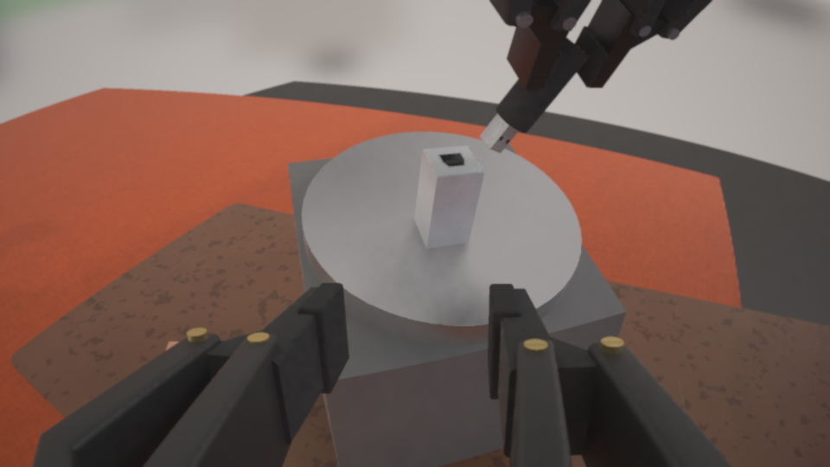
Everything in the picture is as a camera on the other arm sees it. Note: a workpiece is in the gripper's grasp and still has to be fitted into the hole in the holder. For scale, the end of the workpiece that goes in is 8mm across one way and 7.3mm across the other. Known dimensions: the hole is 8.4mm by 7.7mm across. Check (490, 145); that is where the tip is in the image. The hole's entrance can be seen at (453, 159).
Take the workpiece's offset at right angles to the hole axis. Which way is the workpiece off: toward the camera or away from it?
Away from the camera, 5.6 mm.
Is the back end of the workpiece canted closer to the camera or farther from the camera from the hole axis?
farther
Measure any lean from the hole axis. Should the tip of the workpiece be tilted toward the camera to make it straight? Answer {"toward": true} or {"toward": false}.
{"toward": false}
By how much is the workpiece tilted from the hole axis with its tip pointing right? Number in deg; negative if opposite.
-26
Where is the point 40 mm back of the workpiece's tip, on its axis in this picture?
(558, 61)
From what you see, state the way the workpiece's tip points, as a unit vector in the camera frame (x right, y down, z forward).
[-0.54, 0.67, 0.51]
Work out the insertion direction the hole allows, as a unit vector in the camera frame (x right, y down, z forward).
[-0.08, 0.71, 0.70]
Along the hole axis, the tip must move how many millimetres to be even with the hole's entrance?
5.9 mm
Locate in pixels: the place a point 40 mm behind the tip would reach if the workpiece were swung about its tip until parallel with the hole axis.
(511, 45)
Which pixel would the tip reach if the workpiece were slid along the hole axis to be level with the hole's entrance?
(488, 158)
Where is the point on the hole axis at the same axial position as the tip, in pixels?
(455, 146)
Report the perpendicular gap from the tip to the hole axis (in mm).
13.9 mm
